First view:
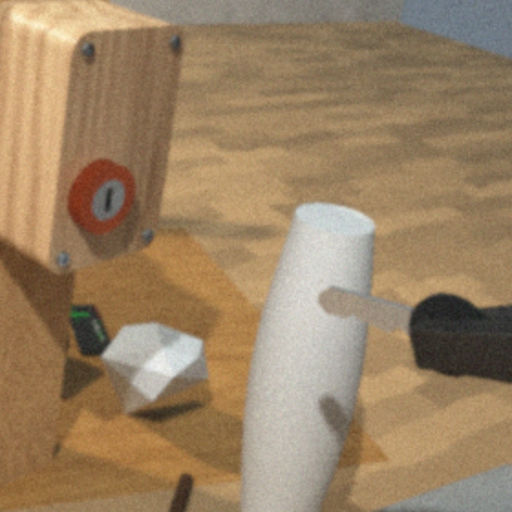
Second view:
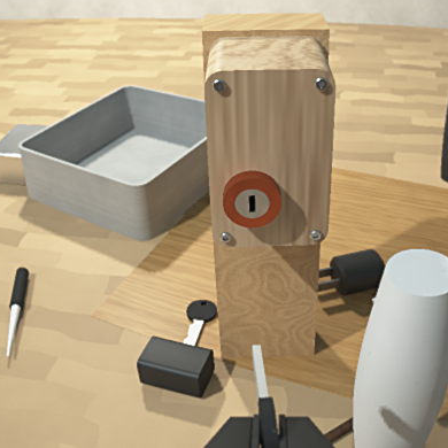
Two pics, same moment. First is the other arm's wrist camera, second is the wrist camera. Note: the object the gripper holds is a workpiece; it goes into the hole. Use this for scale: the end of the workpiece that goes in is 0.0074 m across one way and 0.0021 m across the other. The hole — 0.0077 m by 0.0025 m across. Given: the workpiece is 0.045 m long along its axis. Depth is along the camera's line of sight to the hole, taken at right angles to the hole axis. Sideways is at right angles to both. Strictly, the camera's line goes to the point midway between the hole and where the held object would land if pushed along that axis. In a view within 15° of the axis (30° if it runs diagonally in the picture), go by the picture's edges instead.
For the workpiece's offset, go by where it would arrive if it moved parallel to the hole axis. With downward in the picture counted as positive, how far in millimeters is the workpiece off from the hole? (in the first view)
-3.1 mm
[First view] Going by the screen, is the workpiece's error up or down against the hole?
The error is up on the screen.
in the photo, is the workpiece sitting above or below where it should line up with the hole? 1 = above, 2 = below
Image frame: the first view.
1
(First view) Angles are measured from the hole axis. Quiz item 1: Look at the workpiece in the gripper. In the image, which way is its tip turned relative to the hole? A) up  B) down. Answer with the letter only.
B
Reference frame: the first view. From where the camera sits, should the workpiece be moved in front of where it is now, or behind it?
behind
